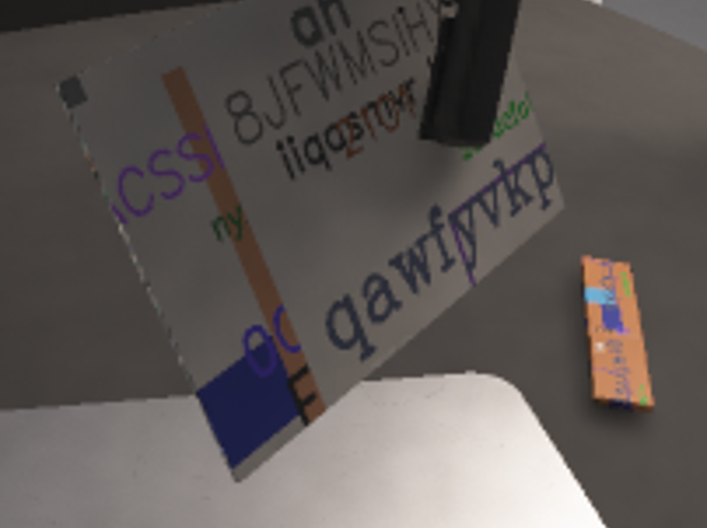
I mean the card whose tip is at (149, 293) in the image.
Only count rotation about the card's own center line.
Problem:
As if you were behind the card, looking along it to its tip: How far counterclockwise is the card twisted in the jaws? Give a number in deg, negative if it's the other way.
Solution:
-23
